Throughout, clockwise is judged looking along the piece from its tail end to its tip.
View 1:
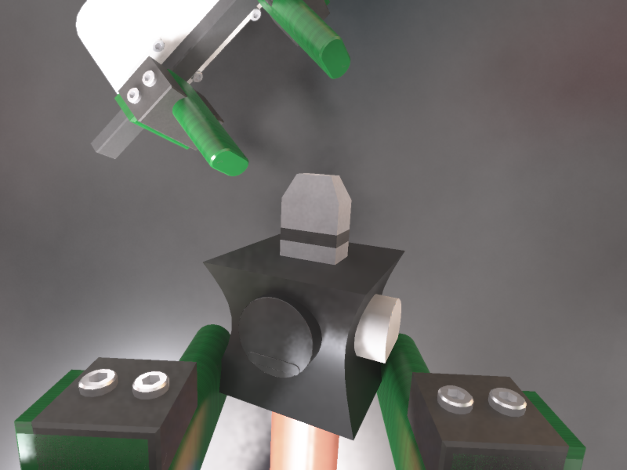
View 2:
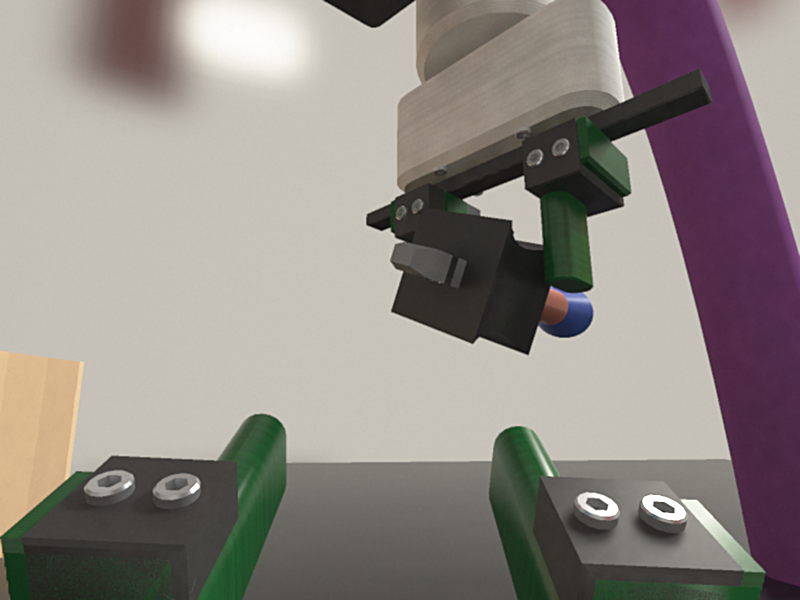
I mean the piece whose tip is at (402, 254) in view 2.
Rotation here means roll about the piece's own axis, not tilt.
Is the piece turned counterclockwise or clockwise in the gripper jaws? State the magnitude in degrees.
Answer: counterclockwise, 24°
